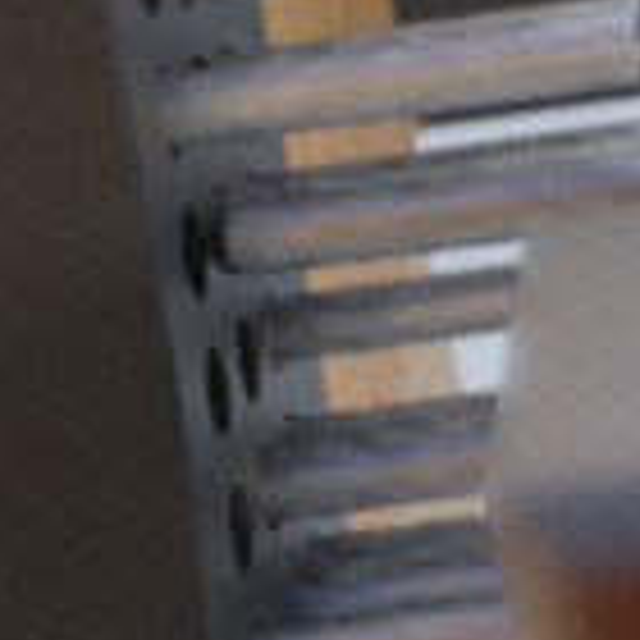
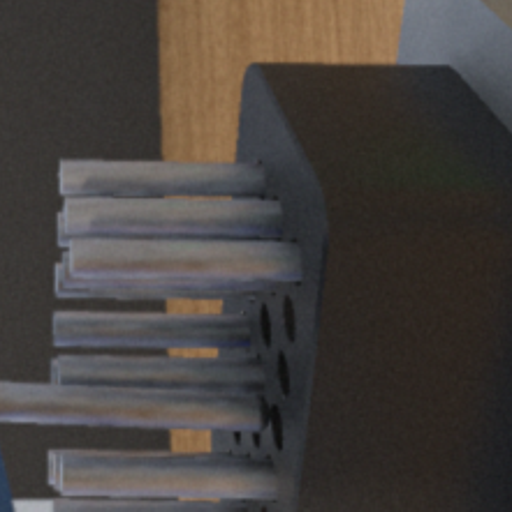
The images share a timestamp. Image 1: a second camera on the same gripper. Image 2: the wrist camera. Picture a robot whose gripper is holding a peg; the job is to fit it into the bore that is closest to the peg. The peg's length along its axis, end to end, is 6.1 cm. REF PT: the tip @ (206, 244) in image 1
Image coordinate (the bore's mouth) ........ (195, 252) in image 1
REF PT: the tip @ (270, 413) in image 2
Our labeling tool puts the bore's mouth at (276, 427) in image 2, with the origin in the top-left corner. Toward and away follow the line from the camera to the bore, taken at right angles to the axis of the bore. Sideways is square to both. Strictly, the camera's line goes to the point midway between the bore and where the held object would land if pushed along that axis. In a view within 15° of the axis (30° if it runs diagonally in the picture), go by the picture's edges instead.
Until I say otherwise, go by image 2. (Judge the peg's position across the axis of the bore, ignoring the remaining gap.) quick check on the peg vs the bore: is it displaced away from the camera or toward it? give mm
away from the camera, 2.0 mm
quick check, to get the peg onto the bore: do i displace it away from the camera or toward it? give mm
toward the camera, 2.0 mm
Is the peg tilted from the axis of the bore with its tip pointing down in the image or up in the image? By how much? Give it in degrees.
Down, 1.4°
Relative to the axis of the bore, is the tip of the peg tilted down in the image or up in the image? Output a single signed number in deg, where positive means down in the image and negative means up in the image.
1.4
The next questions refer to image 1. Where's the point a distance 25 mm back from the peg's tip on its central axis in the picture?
(565, 197)
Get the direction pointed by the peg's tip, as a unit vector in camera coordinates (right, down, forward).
[-0.99, 0.13, -0.01]
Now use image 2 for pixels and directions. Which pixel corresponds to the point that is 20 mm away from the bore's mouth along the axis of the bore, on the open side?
(142, 424)
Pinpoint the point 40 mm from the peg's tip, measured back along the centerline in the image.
(6, 401)
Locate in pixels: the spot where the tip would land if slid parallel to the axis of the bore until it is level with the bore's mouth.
(271, 413)
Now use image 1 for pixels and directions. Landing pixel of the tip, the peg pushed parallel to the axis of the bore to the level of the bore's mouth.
(203, 244)
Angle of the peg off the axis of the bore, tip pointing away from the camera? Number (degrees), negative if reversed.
-1.1
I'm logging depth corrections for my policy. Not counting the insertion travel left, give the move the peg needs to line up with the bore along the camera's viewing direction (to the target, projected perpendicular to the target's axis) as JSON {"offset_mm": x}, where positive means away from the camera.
{"offset_mm": -2.6}
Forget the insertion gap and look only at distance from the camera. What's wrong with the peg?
Too far from the camera.
